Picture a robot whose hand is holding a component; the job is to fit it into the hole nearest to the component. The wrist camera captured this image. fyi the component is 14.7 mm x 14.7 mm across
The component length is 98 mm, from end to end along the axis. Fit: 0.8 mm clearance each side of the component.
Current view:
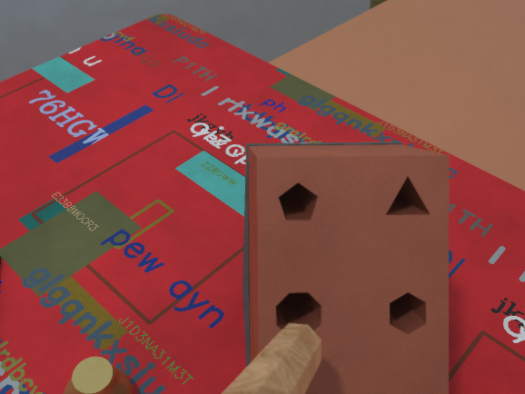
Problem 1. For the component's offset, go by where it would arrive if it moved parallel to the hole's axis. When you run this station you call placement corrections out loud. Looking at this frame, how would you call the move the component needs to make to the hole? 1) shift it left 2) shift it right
2
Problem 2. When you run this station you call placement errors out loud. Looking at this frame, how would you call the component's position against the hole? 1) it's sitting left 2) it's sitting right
1
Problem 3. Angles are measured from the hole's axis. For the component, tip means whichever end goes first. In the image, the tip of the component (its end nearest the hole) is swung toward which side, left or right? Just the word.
right
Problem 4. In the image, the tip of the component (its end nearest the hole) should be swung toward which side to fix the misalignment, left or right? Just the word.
left
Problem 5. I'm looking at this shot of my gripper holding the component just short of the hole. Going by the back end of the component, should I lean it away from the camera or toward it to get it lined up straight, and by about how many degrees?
Away from the camera, 14°
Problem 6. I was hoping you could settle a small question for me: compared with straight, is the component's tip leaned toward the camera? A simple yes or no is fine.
No
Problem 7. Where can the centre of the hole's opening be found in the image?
[298, 315]
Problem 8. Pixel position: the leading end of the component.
[298, 347]
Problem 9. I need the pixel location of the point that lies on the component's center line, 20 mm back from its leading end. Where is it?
[288, 362]
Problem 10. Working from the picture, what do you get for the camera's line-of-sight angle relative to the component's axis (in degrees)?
15
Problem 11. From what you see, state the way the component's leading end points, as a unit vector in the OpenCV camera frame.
[0.25, 0.13, 0.96]
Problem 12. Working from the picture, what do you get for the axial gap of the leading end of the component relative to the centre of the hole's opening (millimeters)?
28
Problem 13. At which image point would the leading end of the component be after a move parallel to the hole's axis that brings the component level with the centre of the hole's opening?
[288, 317]
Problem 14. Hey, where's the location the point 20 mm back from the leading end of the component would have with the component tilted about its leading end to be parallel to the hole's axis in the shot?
[307, 374]
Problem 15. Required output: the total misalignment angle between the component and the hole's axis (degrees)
19
